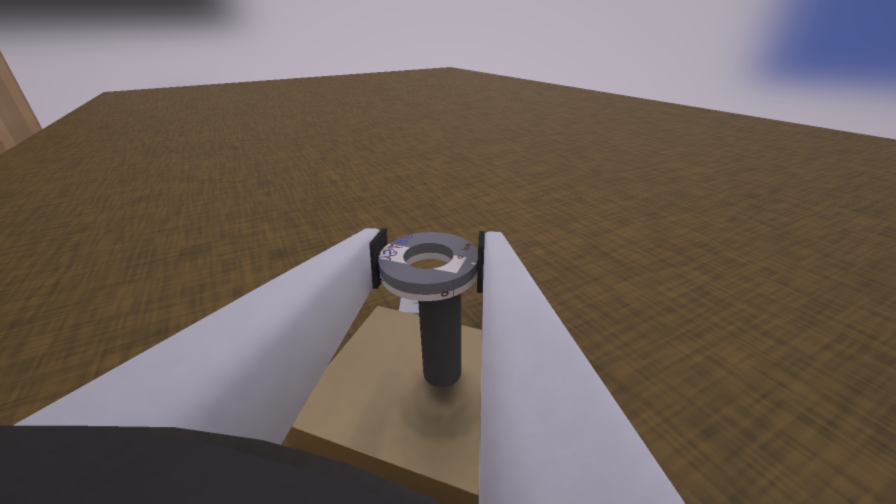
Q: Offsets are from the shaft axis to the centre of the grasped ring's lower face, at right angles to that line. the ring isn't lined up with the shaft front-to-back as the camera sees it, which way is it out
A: forward, toward the camera
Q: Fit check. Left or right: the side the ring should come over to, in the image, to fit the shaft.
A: Right
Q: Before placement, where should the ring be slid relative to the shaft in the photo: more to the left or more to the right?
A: It should be slid more to the right.
